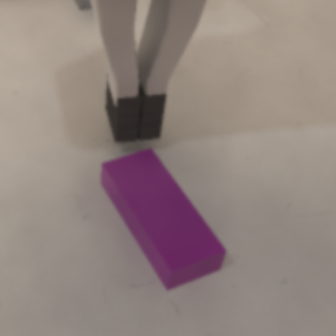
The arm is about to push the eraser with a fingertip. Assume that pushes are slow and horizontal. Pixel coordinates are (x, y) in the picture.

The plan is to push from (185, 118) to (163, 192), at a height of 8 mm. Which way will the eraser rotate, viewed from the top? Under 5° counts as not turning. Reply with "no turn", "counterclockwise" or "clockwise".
counterclockwise
